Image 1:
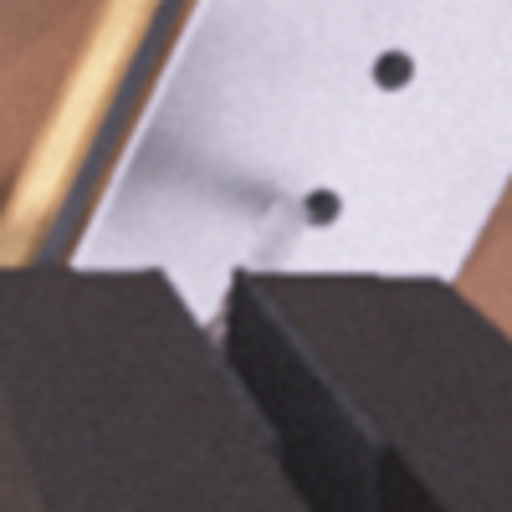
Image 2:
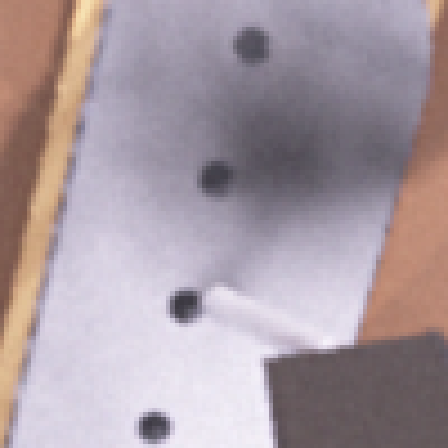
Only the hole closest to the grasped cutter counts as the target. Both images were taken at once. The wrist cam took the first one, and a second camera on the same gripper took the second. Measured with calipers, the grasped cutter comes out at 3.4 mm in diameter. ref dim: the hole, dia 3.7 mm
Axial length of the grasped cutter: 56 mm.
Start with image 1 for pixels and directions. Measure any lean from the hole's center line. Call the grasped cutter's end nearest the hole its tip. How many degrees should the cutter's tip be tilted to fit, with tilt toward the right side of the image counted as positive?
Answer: -20°

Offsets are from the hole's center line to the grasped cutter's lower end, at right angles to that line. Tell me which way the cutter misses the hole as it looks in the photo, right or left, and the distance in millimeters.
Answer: Left, 3 millimeters

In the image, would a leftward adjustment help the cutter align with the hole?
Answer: No
